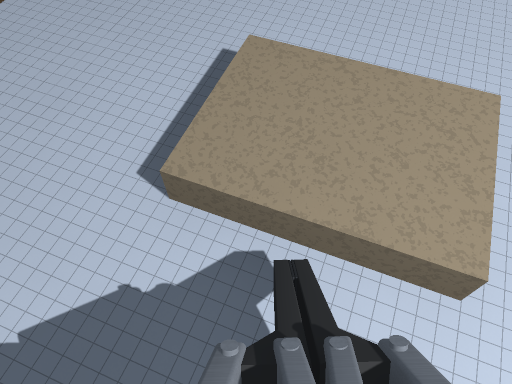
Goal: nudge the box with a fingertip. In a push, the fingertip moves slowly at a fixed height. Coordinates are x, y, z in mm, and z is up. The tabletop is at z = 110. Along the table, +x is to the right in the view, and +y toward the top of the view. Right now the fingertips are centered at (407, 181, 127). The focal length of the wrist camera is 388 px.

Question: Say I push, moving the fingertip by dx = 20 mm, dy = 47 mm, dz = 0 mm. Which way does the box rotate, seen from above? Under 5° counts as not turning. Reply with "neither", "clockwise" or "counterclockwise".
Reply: neither

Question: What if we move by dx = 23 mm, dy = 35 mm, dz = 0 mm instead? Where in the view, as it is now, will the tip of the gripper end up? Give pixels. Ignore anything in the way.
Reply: (338, 199)

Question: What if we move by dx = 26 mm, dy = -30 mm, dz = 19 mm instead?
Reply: (385, 346)

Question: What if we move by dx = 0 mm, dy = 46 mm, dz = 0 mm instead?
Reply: (285, 179)

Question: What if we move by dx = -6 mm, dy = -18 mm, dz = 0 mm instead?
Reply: (277, 322)

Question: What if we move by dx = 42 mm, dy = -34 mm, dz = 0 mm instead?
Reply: (419, 370)
